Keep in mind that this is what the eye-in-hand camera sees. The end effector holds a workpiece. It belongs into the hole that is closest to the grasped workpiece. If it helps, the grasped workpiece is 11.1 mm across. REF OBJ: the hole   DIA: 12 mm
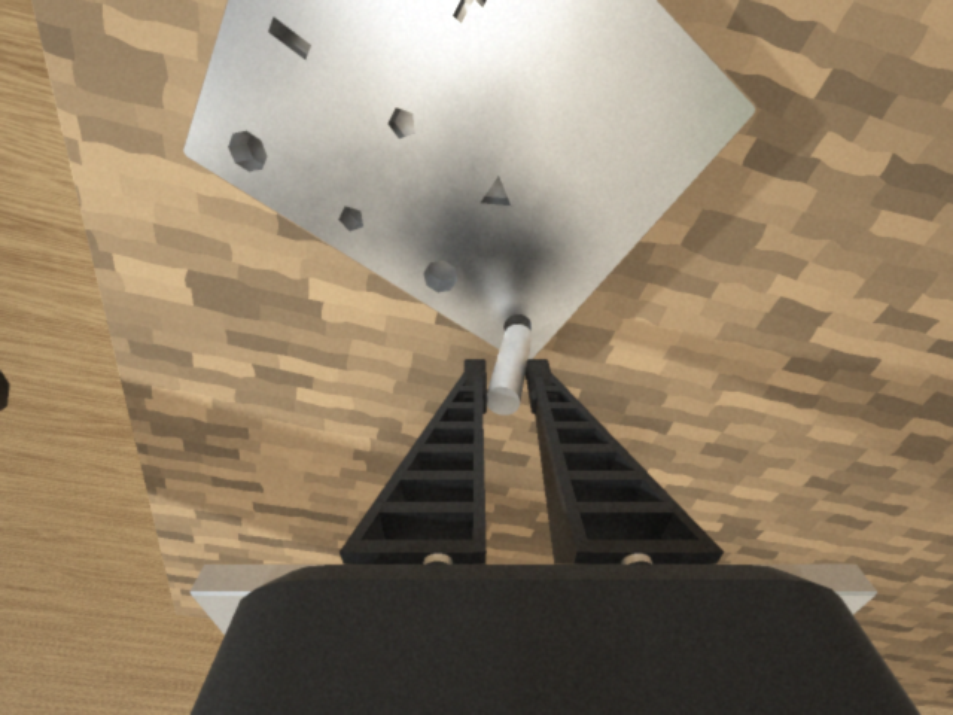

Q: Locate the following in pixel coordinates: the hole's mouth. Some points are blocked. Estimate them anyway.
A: x=517, y=326

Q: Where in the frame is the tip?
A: x=518, y=336

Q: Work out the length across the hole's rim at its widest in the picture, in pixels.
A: 28 px

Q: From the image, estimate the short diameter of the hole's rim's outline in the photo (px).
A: 25 px

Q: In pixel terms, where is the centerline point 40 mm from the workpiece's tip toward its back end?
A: x=504, y=395

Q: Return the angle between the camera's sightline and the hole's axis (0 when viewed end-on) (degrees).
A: 28°

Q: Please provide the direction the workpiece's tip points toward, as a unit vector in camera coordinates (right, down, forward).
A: [0.20, -0.51, 0.83]

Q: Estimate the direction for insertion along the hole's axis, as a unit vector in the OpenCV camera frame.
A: [0.00, -0.52, 0.85]

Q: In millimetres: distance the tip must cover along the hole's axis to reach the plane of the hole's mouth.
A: 9.6 mm

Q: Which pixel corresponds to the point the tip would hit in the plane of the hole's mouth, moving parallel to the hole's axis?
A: x=516, y=326

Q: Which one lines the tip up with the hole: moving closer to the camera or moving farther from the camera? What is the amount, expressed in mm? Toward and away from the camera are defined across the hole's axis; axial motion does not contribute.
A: farther, 0.6 mm

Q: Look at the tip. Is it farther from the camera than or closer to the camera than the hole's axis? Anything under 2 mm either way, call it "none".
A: none

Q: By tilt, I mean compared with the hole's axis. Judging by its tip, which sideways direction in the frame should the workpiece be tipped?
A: Left

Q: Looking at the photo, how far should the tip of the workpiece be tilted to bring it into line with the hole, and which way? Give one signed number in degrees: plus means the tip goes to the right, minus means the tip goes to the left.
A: -11°
